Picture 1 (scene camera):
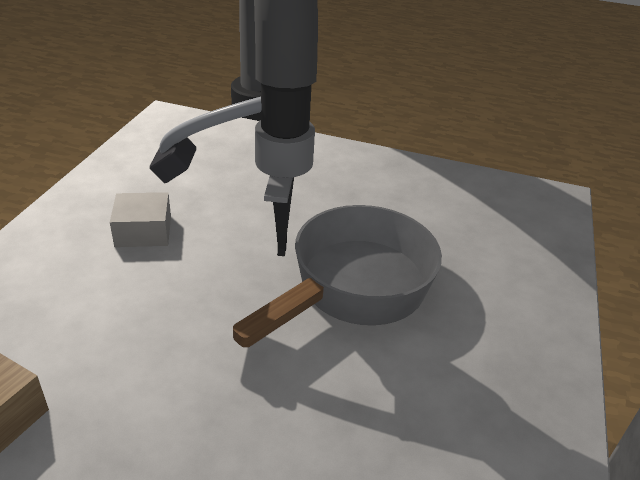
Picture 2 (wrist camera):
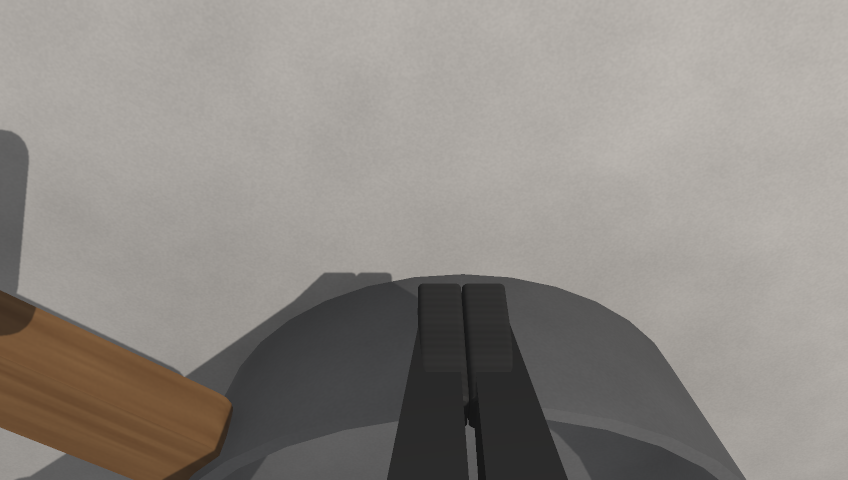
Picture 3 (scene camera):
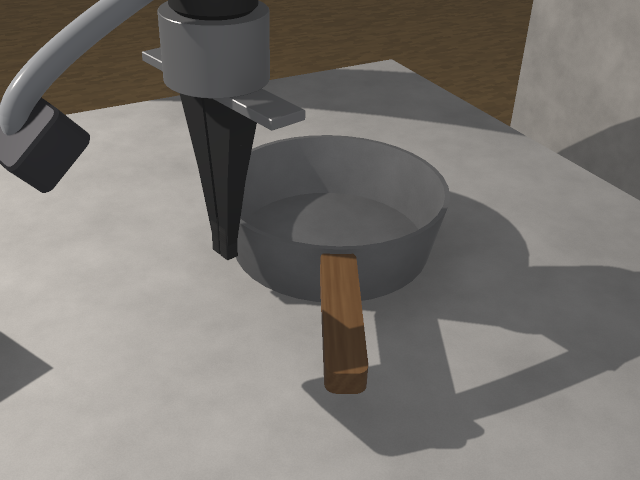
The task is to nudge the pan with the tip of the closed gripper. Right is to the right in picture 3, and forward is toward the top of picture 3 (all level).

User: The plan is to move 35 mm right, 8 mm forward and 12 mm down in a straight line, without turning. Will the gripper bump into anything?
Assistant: Yes.
